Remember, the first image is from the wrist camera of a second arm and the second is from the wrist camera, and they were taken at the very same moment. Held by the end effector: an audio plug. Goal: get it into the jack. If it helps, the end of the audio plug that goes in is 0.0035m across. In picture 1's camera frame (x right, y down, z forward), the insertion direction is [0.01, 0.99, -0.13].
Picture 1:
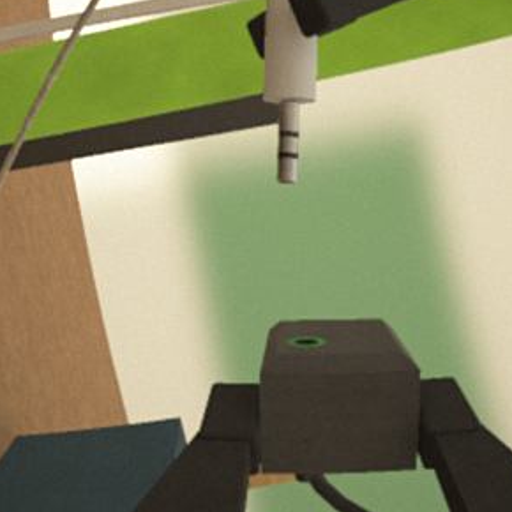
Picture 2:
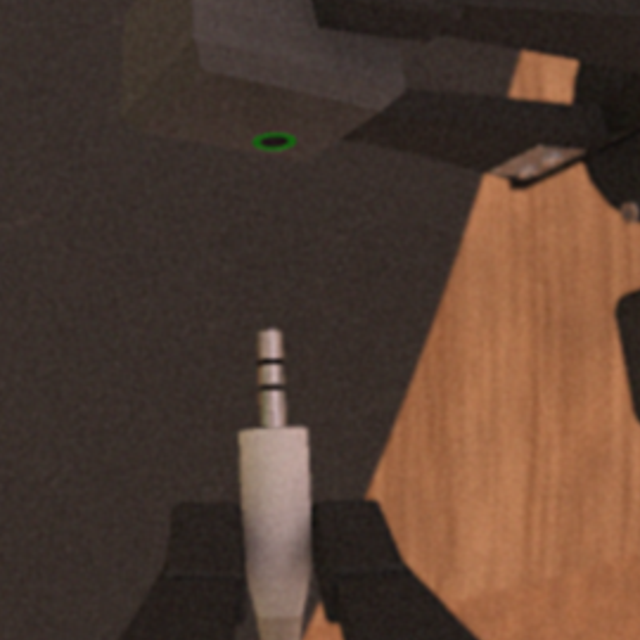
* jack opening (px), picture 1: (306, 342)
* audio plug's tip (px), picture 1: (286, 183)
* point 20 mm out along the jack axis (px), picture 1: (306, 225)
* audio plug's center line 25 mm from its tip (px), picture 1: (291, 36)
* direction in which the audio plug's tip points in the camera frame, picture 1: [-0.03, 0.99, -0.12]
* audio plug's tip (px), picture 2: (268, 330)
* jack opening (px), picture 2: (274, 141)
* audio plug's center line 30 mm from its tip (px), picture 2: (277, 550)
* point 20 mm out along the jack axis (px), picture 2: (279, 276)
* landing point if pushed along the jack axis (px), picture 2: (263, 149)
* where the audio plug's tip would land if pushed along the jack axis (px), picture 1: (287, 342)

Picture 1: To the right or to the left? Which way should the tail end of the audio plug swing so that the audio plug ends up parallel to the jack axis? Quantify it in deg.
left, 2°

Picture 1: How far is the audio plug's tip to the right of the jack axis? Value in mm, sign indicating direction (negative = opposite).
-3

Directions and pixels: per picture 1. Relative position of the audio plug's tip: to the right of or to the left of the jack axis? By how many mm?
left, 3 mm

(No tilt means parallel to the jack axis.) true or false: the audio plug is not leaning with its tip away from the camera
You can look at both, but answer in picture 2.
false

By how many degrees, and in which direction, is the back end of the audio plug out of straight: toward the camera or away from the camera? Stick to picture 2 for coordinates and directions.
2°, toward the camera

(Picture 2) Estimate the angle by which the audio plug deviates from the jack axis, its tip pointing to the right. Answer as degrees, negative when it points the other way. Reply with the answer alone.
-1
